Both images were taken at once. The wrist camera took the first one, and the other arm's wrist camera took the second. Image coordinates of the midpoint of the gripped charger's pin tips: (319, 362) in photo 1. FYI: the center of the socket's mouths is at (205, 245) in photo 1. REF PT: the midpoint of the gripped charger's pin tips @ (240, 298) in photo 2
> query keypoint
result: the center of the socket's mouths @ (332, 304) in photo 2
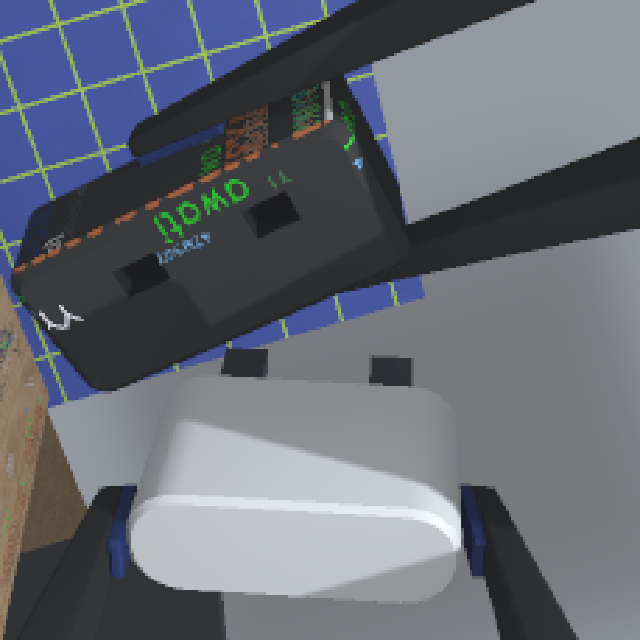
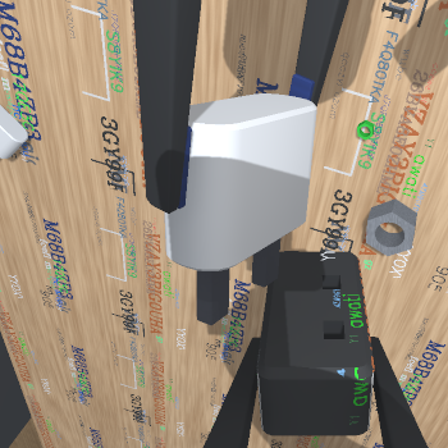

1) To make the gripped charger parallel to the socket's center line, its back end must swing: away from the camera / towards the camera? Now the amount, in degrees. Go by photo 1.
away, 3°

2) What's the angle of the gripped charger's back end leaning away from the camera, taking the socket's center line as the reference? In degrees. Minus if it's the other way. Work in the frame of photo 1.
-3
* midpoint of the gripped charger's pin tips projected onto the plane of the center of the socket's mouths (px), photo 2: (242, 321)
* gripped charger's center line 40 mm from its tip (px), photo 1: (295, 533)
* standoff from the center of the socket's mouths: 6.6 mm
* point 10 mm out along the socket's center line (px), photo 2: (333, 270)

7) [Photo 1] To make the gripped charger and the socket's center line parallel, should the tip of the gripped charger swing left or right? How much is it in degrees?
left, 6°

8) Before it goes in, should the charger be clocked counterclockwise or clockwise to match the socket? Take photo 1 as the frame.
counterclockwise

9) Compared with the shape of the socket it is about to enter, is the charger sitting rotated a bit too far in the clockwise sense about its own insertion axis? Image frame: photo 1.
Yes

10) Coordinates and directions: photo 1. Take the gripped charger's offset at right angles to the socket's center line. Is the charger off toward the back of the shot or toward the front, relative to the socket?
Toward the back

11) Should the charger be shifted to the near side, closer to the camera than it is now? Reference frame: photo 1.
Yes
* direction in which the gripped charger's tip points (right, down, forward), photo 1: [0.07, -0.60, 0.80]
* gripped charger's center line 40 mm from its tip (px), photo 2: (246, 127)
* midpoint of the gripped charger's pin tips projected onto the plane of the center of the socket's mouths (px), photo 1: (318, 337)
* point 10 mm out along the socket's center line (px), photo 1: (202, 282)

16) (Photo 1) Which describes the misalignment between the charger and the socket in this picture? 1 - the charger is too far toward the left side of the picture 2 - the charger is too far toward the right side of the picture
2

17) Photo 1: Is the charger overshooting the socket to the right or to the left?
right

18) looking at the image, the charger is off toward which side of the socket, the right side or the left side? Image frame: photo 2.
the left side
